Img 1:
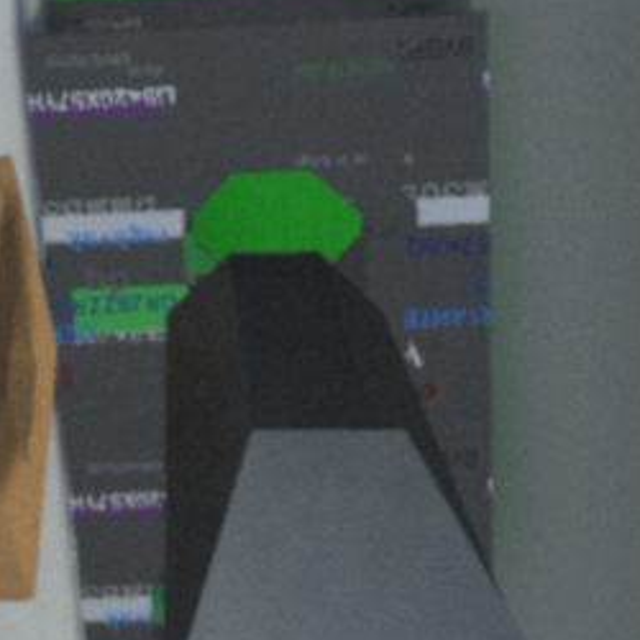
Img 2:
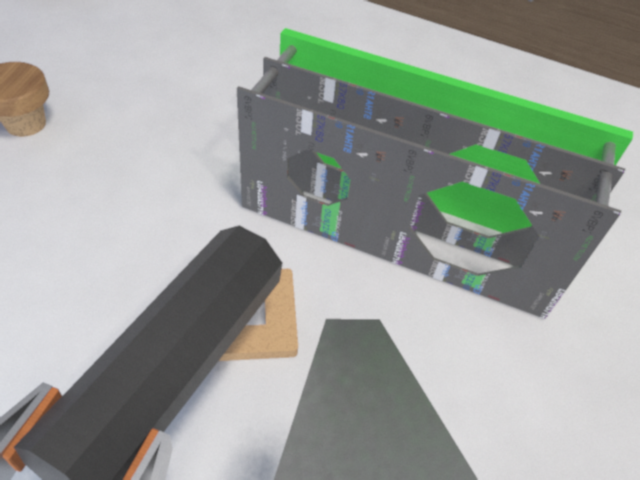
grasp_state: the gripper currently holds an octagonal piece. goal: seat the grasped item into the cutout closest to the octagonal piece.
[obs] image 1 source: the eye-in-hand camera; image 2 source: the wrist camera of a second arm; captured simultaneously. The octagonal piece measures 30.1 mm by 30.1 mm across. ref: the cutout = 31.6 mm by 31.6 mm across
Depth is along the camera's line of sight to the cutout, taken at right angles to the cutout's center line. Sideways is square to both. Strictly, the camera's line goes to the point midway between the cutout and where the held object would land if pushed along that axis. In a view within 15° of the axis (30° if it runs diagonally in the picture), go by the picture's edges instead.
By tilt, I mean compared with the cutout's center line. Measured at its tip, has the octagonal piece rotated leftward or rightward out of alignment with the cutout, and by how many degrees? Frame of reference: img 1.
Leftward, 4°
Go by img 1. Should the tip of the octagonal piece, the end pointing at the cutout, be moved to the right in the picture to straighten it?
Yes
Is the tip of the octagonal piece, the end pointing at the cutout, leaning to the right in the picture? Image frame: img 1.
No
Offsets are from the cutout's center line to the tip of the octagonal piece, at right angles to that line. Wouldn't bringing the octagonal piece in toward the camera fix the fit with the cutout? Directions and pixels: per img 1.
No
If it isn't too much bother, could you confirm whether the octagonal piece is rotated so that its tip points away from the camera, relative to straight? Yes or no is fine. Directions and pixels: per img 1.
Yes
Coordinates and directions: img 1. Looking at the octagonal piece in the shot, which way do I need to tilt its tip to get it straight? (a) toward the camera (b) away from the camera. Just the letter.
a
